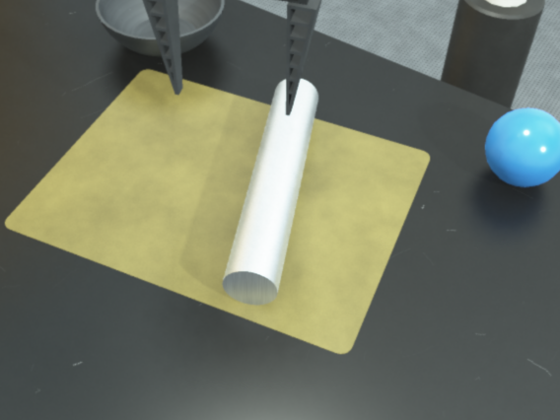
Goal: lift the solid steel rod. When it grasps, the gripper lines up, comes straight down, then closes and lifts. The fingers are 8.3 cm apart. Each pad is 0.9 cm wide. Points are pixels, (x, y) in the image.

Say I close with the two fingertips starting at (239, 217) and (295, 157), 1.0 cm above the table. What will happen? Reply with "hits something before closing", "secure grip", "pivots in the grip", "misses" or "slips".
hits something before closing
